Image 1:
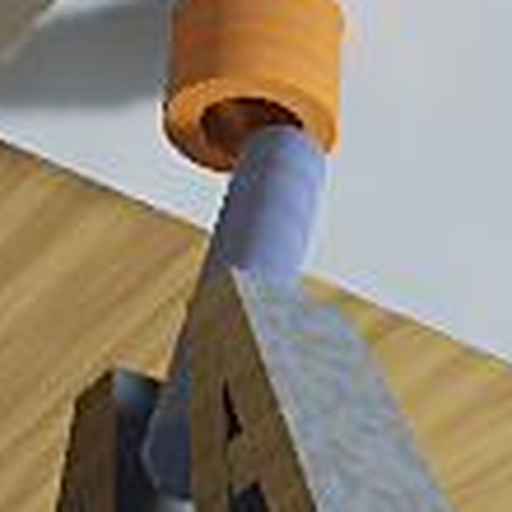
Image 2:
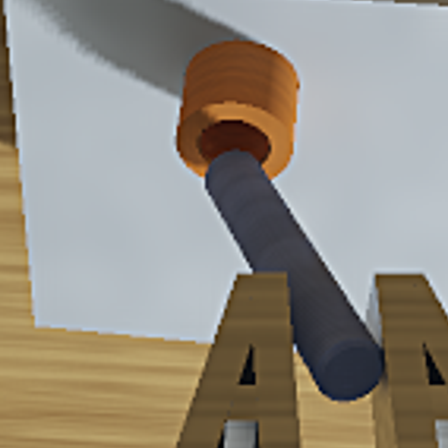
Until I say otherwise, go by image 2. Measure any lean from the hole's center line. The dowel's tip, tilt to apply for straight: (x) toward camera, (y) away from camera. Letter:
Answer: x

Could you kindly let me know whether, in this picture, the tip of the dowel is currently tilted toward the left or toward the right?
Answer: The tip is tilted toward the left.

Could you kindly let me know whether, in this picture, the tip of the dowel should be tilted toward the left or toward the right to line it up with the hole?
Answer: The tip should be tilted toward the right.

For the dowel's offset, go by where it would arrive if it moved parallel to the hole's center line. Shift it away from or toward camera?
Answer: Toward

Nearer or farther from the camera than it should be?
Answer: farther

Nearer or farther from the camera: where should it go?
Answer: nearer
